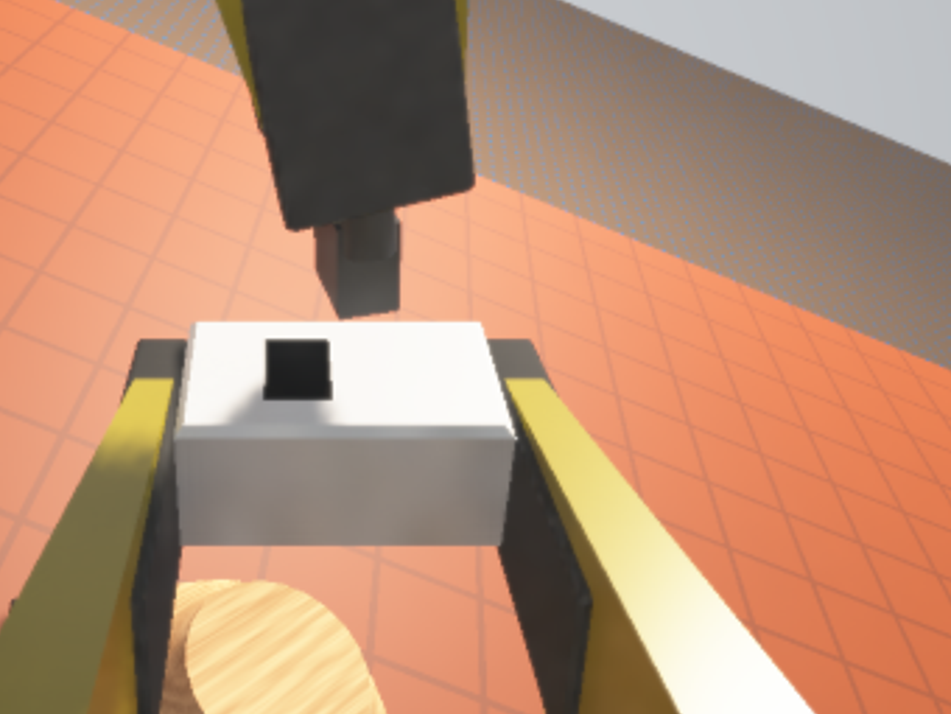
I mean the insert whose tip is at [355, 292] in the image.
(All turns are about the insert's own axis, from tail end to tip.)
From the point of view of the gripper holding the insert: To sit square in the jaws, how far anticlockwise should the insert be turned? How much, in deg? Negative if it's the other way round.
-4

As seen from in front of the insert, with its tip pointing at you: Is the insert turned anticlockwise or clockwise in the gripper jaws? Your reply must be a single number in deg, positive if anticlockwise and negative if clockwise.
-4

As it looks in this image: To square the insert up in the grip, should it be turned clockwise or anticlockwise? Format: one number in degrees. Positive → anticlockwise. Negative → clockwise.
-4

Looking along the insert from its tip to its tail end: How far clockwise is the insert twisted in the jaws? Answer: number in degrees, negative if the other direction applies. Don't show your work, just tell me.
4
